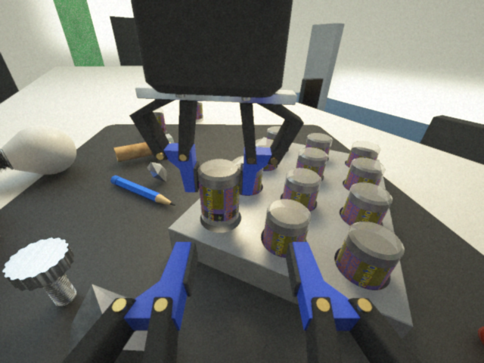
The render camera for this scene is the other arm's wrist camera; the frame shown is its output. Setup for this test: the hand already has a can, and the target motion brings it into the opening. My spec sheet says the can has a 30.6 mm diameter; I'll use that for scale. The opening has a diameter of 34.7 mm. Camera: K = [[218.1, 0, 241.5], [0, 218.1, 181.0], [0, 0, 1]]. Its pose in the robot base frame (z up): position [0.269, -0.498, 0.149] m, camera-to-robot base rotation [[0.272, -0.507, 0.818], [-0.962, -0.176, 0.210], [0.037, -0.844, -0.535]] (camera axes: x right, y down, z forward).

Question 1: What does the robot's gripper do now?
It's lined up and straight, so slide it straight in.
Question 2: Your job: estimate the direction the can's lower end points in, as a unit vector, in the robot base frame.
[0.00, 0.00, -1.00]
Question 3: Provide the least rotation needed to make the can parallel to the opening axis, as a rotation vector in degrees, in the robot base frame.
[0, 0, 0]
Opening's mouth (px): (220, 217)
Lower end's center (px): (220, 215)
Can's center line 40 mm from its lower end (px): (219, 173)
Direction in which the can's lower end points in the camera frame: [-0.04, 0.84, 0.54]
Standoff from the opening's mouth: 3 mm
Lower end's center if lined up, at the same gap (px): (220, 215)
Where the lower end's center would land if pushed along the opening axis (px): (220, 217)
